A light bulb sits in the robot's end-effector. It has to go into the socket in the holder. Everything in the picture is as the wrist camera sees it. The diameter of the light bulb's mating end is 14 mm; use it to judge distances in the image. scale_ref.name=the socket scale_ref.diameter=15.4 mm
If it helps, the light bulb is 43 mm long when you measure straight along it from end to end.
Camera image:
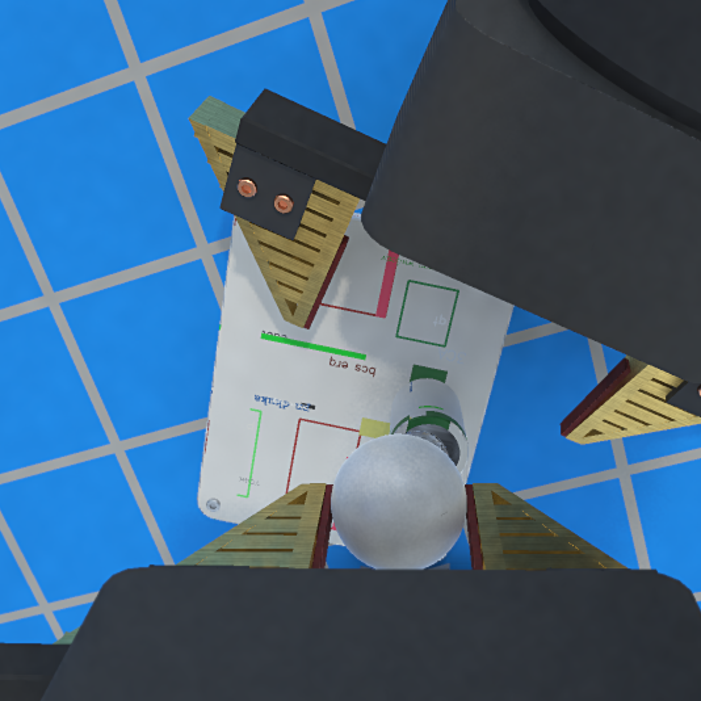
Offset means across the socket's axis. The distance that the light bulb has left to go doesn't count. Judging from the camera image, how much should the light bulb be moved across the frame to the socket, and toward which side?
2.0 mm toward the right

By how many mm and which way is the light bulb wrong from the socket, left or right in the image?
2.0 mm left

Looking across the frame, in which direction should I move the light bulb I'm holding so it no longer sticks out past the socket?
To the right.

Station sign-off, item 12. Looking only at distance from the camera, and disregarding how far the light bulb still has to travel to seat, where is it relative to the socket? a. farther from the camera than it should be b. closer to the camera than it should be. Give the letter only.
b

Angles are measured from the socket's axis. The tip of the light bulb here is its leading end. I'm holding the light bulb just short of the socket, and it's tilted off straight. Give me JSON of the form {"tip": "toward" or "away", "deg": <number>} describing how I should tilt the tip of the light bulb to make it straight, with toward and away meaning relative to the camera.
{"tip": "toward", "deg": 9}

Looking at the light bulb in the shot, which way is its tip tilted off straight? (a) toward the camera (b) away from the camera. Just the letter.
b

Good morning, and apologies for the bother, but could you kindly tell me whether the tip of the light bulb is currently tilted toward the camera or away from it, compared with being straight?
Away

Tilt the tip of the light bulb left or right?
Left

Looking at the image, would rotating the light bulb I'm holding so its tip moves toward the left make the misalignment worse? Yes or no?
No

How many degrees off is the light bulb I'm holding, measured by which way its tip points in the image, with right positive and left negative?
8°
